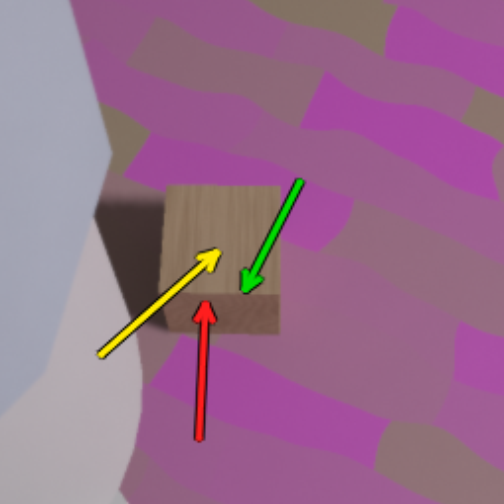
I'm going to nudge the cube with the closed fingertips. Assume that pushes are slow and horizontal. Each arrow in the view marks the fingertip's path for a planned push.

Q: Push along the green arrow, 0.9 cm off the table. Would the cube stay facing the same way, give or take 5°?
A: No.
